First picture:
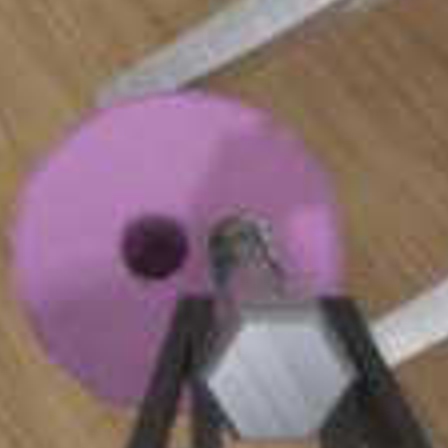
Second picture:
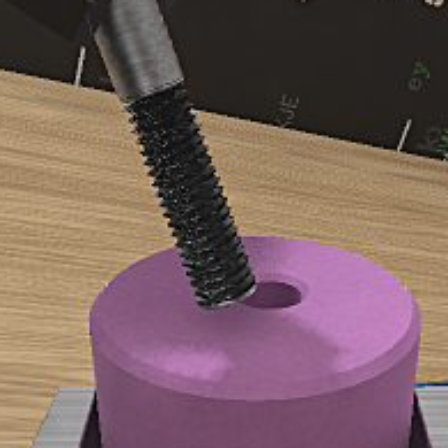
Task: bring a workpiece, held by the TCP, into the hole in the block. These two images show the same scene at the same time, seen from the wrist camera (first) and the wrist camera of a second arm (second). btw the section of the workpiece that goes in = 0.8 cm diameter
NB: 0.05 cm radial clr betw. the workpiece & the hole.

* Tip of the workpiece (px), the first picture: [238, 241]
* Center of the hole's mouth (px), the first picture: [154, 246]
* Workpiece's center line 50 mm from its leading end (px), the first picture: [278, 378]
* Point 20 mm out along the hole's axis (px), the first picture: [149, 227]
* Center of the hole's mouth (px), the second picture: [269, 290]
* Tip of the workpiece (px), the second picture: [228, 296]
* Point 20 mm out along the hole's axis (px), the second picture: [271, 146]
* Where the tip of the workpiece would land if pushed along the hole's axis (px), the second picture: [229, 324]
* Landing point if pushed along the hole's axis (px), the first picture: [236, 245]
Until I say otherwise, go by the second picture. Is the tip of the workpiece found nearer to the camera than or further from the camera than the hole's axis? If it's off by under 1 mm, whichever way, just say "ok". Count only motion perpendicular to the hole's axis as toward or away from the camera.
Nearer
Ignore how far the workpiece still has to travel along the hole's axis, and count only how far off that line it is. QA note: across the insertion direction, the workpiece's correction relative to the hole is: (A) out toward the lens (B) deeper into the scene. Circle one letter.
B
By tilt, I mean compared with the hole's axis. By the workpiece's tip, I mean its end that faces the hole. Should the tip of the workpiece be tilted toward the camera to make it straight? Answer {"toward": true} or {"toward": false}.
{"toward": false}
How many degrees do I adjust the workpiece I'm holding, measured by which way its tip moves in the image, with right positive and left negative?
-18.8°
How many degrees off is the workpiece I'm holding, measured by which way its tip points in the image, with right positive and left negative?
18.8°
